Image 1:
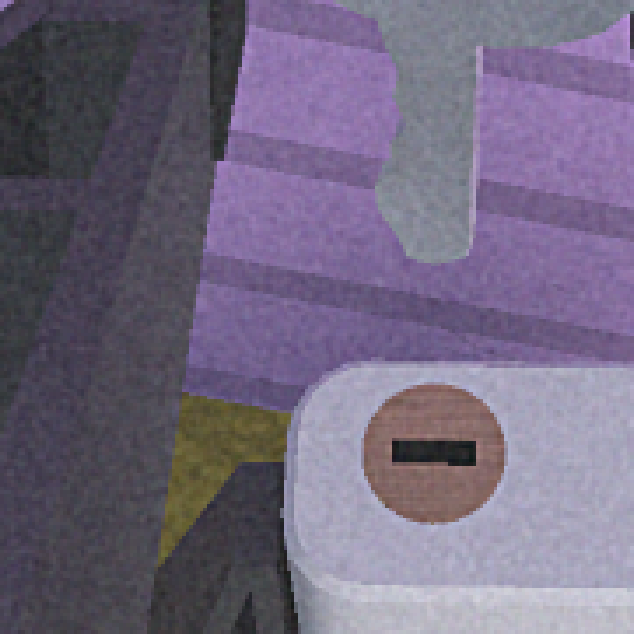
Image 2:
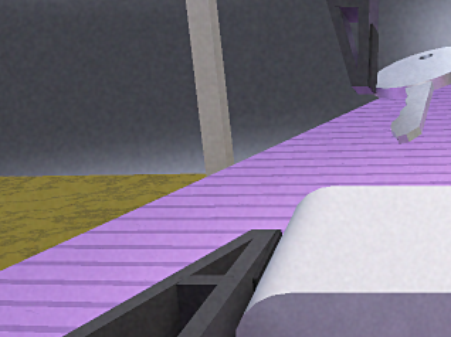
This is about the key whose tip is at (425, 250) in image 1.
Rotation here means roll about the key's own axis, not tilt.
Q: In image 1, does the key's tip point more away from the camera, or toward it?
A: Away
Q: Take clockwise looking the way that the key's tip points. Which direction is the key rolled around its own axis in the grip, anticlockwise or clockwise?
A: Clockwise
